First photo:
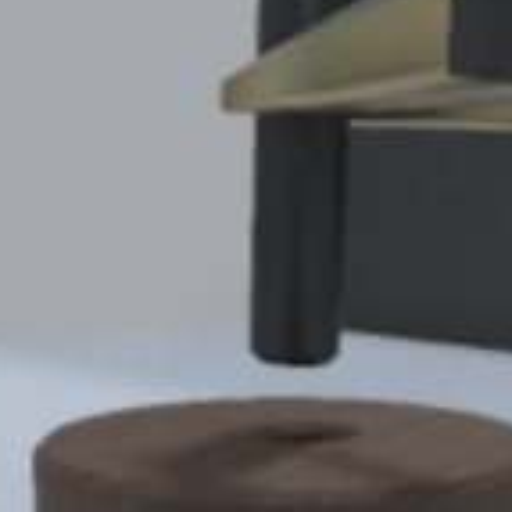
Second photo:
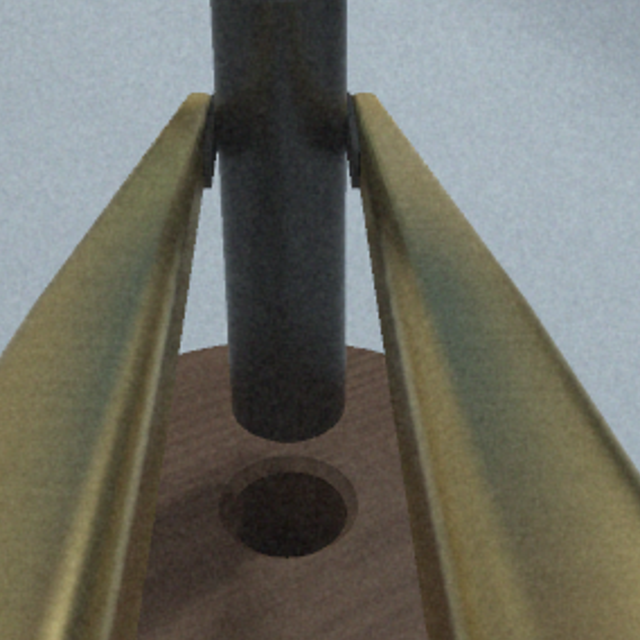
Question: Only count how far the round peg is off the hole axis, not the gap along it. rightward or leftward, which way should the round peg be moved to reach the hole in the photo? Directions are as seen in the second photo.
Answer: leftward

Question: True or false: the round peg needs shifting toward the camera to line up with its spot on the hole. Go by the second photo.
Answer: True

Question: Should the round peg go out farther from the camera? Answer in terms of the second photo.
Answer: No

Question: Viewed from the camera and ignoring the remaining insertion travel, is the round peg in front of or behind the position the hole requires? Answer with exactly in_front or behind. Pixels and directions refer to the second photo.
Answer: behind

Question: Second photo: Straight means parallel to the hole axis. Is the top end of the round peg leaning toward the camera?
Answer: Yes

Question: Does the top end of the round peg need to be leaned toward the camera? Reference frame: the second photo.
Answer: No

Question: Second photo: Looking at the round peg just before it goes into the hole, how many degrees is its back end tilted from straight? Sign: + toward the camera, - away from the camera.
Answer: +2°
